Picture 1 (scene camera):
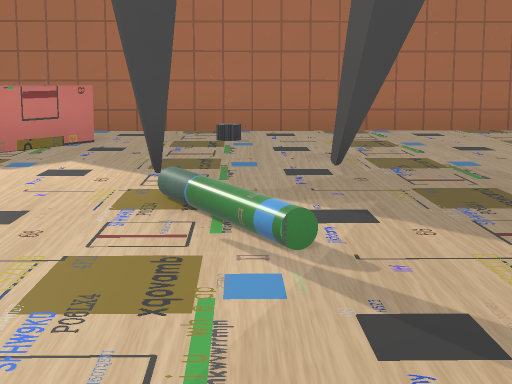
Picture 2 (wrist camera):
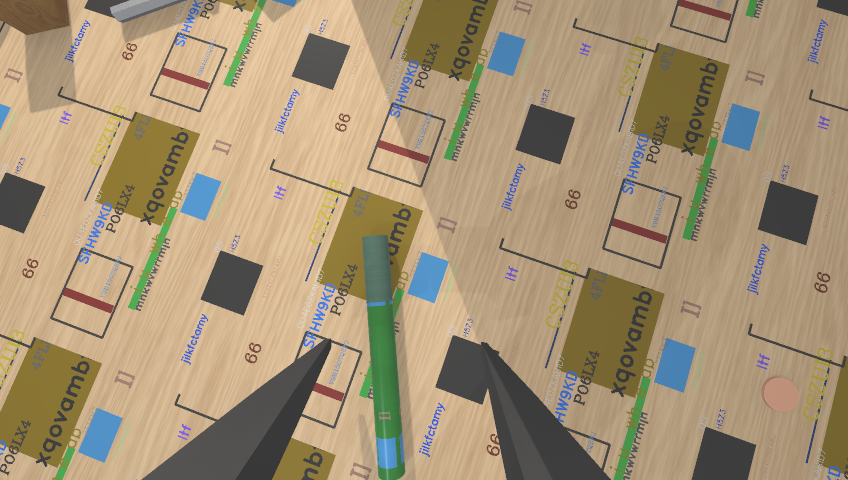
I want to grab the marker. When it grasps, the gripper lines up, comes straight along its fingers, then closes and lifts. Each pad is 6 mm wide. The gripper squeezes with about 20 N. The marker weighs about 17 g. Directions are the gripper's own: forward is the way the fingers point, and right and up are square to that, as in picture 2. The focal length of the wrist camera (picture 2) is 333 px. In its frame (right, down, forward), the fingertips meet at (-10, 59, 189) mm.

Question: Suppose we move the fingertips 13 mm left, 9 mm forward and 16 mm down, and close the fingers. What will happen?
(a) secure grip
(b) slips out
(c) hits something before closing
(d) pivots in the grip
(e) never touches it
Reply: a

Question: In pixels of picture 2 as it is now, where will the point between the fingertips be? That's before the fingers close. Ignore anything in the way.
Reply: (386, 359)

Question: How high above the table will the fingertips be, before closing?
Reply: 8 mm

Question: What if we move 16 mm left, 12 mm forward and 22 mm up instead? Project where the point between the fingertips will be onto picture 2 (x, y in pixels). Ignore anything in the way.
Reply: (379, 297)

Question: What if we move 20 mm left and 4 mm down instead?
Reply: (371, 349)

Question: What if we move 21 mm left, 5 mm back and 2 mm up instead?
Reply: (366, 344)
